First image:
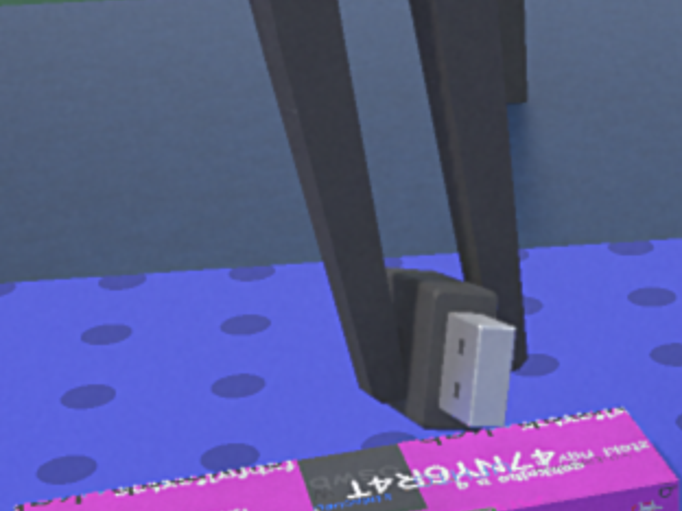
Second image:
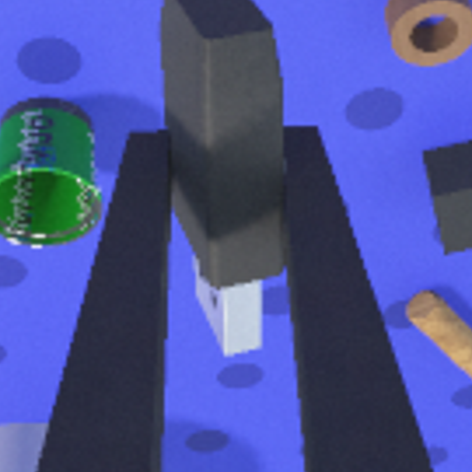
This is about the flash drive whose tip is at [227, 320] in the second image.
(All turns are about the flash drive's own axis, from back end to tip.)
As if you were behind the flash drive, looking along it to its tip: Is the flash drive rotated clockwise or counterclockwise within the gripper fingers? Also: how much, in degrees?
17 deg counterclockwise

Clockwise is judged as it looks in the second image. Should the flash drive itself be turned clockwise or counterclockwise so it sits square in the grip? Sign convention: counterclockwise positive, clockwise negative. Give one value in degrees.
-17

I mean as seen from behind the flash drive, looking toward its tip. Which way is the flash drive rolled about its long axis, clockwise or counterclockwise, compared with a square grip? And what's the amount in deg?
17 deg counterclockwise

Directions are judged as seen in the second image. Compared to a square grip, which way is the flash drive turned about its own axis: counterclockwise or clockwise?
Counterclockwise
